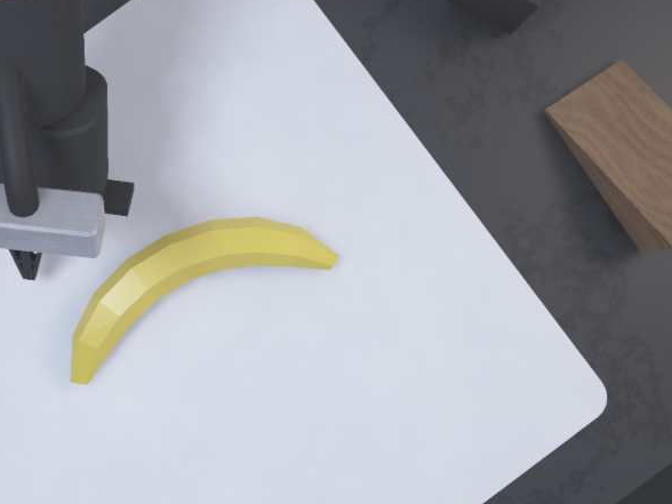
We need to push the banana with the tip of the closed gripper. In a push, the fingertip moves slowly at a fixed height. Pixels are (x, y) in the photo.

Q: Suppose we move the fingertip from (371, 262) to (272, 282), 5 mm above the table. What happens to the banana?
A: It slides along with almost no turn.
